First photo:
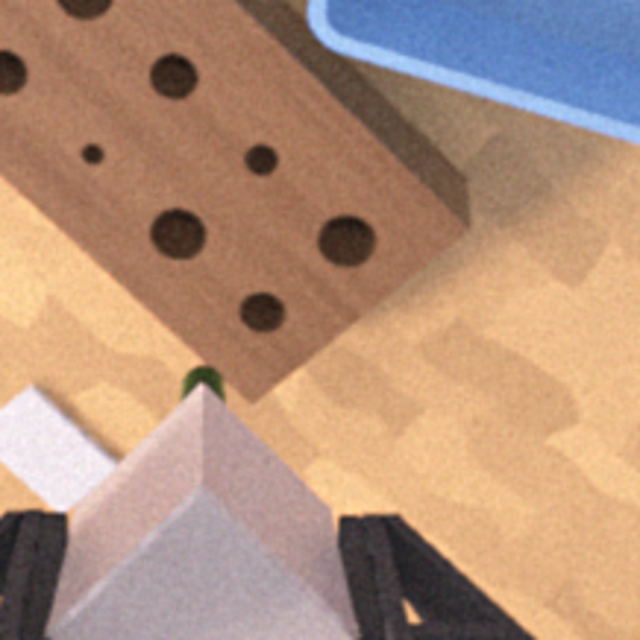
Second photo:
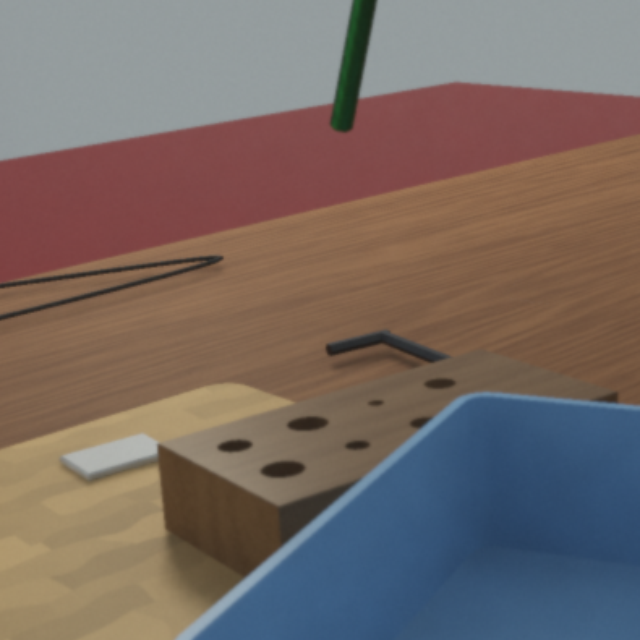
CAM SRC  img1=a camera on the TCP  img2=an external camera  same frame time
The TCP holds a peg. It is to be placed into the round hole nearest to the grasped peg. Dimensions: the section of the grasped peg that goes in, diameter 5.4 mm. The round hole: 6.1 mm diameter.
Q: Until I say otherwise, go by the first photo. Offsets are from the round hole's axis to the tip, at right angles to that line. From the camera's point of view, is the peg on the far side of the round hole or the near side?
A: The near side

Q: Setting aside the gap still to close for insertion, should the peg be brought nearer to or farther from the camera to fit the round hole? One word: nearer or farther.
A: farther

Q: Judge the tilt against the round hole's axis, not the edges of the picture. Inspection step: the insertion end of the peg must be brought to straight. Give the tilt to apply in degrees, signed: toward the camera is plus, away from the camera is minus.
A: 17°

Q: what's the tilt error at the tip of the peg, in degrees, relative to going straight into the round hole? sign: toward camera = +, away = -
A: -17°

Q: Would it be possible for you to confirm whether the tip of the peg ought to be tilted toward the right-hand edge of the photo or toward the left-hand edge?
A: It ought to be tilted toward the right-hand edge.
